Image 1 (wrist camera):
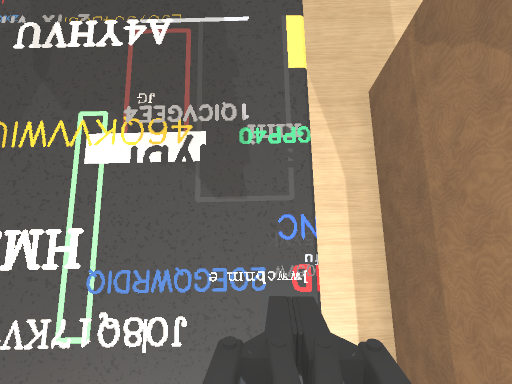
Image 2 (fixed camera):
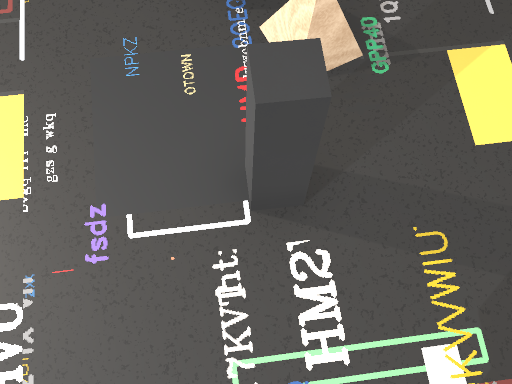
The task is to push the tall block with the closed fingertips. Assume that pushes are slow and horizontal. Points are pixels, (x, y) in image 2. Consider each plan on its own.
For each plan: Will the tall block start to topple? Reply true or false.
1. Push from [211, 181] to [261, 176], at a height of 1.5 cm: false
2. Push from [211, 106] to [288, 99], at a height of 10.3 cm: true
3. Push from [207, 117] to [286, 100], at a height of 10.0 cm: true
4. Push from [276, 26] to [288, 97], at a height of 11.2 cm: true
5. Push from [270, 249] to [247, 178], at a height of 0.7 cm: false
